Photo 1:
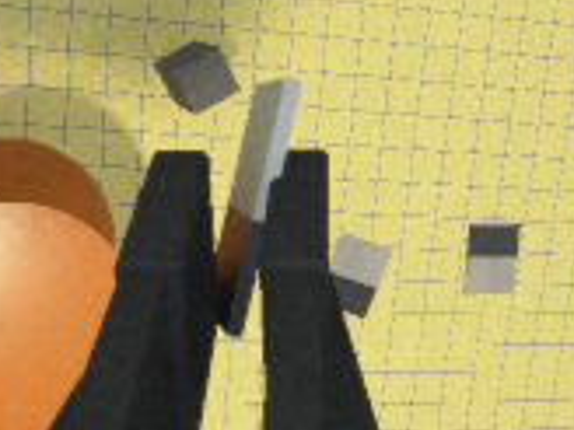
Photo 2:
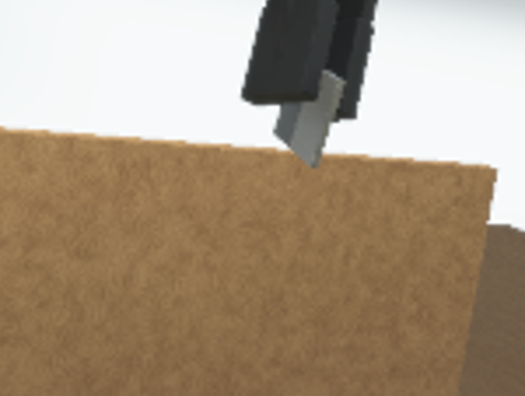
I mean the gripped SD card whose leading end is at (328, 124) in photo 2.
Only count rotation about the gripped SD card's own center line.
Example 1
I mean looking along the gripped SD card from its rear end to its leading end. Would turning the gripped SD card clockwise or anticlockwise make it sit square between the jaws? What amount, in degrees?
13 deg anticlockwise

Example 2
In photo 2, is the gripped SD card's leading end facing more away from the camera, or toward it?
toward
